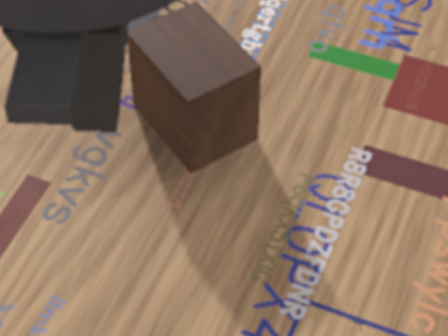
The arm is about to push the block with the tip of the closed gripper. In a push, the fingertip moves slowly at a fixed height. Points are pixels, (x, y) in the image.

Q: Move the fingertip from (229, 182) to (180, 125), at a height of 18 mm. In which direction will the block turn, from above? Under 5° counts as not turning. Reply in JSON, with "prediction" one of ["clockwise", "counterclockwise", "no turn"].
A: {"prediction": "clockwise"}
